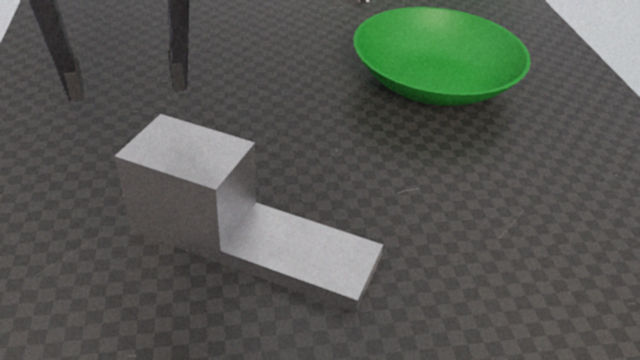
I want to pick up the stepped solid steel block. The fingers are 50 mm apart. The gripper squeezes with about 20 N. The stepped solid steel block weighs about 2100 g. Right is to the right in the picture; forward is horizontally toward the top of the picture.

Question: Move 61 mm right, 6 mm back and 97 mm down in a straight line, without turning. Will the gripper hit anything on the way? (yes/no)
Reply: yes
